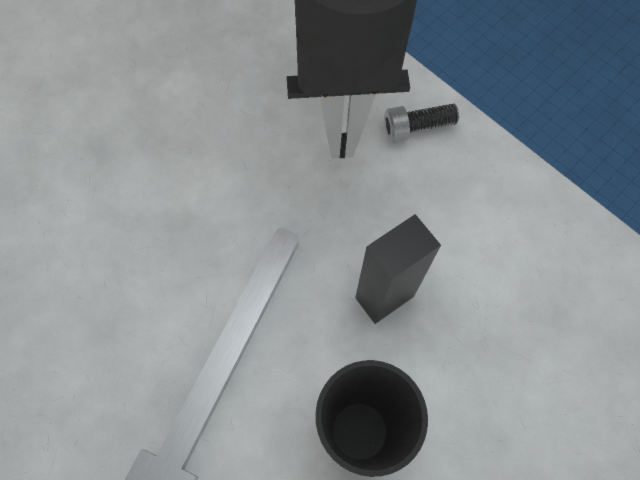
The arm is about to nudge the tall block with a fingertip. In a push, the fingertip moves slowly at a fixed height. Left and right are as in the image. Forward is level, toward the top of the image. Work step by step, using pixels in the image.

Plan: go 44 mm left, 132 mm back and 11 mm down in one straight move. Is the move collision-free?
Path of the gripper's tip: (341, 156) to (287, 309)
Height above the table: 35 mm to 24 mm
Nothing is in the way.
Answer: Yes.
